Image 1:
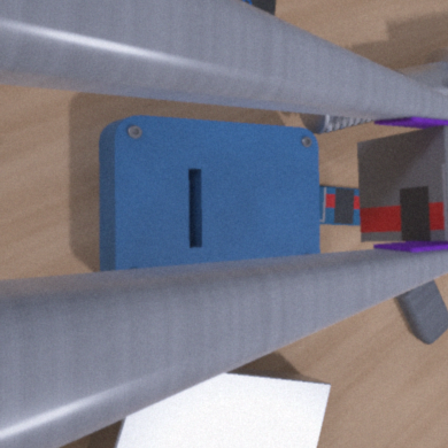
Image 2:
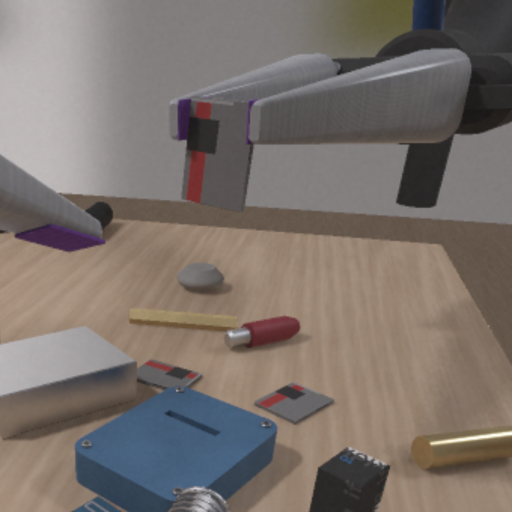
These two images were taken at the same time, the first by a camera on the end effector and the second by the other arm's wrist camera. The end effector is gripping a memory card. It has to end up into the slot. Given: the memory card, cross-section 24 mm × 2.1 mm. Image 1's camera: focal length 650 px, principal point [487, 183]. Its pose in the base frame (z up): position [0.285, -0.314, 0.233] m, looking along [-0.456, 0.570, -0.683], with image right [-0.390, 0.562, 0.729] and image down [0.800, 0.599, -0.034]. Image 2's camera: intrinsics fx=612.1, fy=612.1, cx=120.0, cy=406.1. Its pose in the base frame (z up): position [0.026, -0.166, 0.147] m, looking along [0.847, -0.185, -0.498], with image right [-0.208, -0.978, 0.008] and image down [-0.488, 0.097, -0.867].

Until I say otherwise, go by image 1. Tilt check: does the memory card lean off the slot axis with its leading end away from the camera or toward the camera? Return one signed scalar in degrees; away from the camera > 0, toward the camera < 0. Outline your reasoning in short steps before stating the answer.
If it were straight, the memory card would be seen about 36° from end-on
It's seen about 35° from end-on
Its tail end leans 36 - 35 = 1° toward the camera, so its leading end points away from the camera
So: 1
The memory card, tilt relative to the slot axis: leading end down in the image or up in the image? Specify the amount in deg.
down, 2 deg
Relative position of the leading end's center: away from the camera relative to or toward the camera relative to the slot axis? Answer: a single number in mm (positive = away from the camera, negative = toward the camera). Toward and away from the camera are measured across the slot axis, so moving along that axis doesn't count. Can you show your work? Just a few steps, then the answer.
Image 1: leading end at [362, 192], slot at [195, 208]
Image 2: leading end at [211, 205], slot at [191, 422]
Let g be the gap along the axis, d the offset away from image 1's camera, and s the offset downward in image 1
s ≈ -3.0 mm
In image 1 it looks 36.7 mm out along the axis: 0.39 g + 0.92 d + 0.02 s = 36.7
In image 2 it looks 73.4 mm out along the axis: 0.86 g - 0.43 d + 0.28 s = 73.4
Solving: g = 87.7 mm, d = 2.8 mm
So: 2.8
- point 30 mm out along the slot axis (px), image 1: [237, 207]
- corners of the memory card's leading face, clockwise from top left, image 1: [356, 142], [363, 142], [367, 241], [360, 242]
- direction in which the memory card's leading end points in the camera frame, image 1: [-0.71, 0.07, 0.70]
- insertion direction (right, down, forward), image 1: [-0.73, 0.03, 0.68]
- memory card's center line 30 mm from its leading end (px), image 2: [224, 106]
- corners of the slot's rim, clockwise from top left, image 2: [163, 413], [169, 410], [221, 432], [215, 436]
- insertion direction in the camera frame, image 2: [-0.01, 0.87, 0.50]
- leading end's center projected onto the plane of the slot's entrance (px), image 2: [193, 428]
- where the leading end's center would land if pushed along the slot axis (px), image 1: [204, 198]
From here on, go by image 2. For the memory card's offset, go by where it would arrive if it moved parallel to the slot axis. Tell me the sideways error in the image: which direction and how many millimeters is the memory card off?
Right, 0.9 mm
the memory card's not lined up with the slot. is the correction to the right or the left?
to the left
